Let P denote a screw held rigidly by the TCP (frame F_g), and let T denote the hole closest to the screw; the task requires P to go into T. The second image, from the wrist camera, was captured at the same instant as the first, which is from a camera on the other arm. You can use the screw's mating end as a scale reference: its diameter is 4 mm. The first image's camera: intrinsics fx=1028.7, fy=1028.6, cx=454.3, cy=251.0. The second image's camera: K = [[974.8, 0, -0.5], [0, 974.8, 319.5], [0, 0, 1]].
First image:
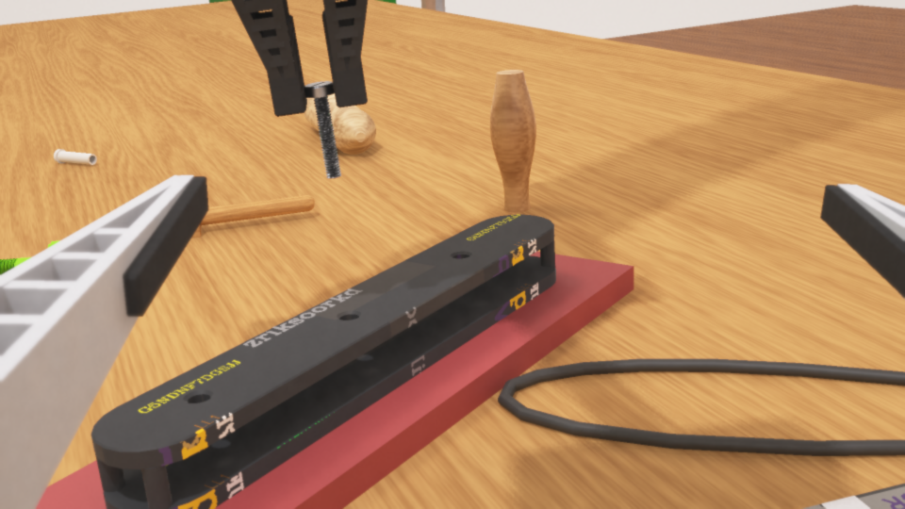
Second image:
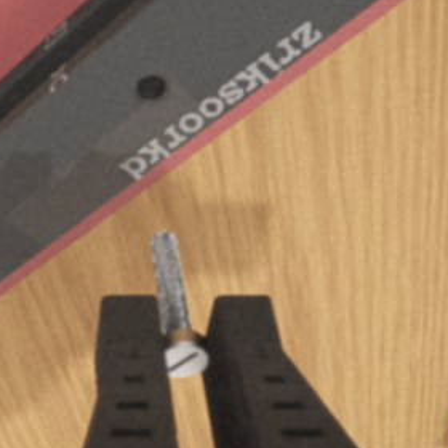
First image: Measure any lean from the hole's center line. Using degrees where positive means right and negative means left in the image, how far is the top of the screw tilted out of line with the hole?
-3°
